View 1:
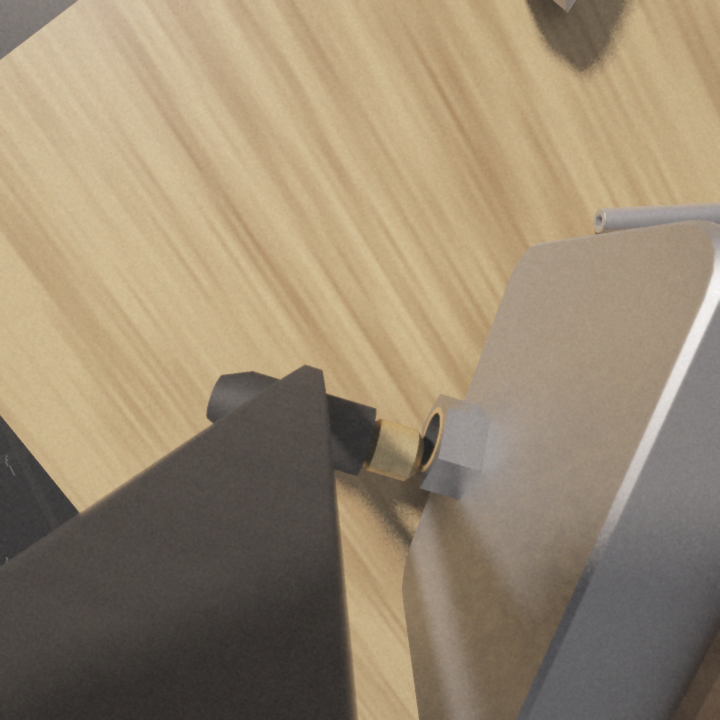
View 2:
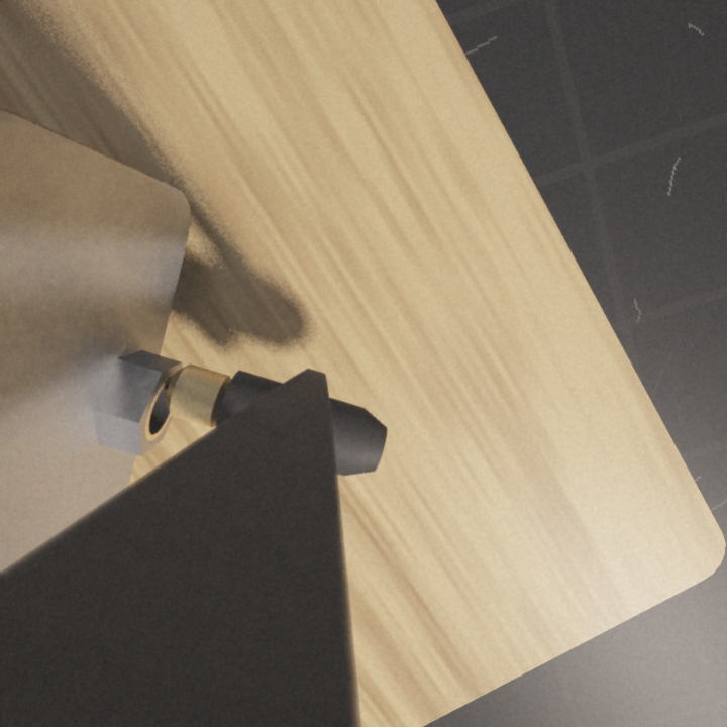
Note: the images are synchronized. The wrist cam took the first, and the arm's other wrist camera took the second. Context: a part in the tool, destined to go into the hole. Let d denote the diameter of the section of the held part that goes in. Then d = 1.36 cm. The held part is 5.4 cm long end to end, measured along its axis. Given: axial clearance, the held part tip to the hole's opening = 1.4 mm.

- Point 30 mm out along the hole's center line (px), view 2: (278, 442)
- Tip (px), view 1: (417, 457)
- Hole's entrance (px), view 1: (430, 439)
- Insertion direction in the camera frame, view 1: [0.95, 0.30, 0.06]
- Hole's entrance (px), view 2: (162, 407)
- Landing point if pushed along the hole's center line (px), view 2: (168, 385)

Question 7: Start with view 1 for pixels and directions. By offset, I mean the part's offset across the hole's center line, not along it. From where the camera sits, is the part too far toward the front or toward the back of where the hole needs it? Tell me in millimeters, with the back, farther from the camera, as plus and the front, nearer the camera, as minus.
+2.3 mm

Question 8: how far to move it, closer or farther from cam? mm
closer, 2.3 mm
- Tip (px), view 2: (174, 387)
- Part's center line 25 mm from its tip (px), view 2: (271, 416)
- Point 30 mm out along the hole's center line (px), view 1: (317, 405)
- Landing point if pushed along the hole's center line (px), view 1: (422, 458)

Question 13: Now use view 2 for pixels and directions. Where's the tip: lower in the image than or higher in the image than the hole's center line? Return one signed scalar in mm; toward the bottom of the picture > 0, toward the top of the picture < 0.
-5.6

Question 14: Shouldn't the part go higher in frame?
No
